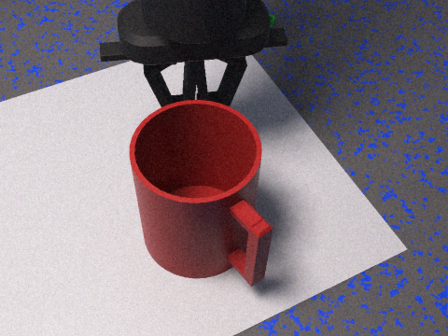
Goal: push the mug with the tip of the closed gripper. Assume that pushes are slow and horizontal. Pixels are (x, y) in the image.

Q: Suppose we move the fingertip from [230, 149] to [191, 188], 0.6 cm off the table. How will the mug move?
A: It slides, and turns counterclockwise by about 20° (seen from above).
